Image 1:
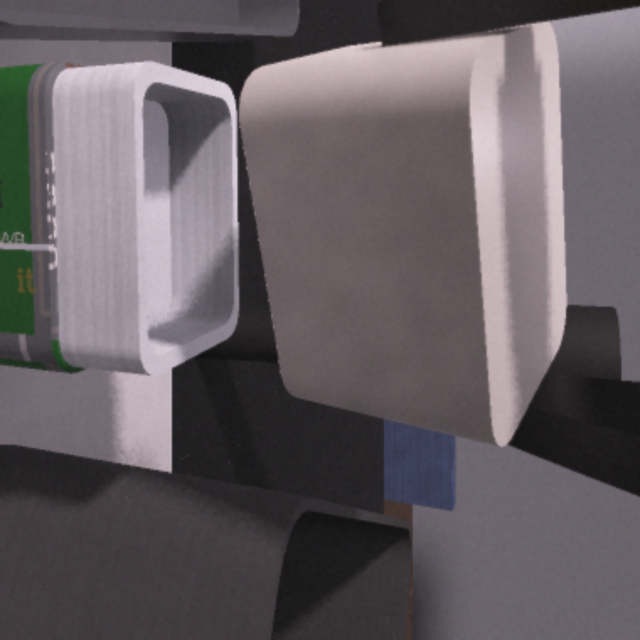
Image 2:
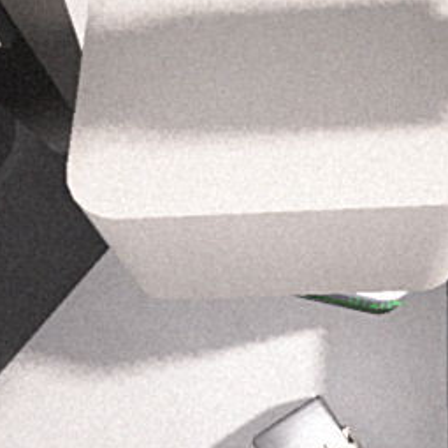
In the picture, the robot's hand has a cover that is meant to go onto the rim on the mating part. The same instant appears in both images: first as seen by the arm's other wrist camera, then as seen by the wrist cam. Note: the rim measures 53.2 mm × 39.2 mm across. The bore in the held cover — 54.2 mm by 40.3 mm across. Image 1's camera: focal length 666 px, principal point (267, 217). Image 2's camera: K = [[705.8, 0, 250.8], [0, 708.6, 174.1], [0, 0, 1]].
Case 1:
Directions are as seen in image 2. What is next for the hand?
Swing the cover's tail end 2.4° left and 14.4° down in the image, pivoting on its leading end. Twist it 15.0° clockwise, as seen from its tail end. Move the cover 1 mm right and 4 mm up in the image. Then push it straight on.

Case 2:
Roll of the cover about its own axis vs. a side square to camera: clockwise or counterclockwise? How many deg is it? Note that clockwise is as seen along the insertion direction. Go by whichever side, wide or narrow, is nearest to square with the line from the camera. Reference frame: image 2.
3.4° clockwise
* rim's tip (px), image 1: (194, 215)
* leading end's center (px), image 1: (329, 214)
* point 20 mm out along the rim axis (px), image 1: (294, 217)
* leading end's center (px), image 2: (289, 182)
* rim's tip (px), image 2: (302, 188)
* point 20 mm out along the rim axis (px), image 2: (295, 167)
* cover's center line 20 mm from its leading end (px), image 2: (283, 124)
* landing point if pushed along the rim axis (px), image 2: (299, 206)
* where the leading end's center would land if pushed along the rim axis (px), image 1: (204, 213)
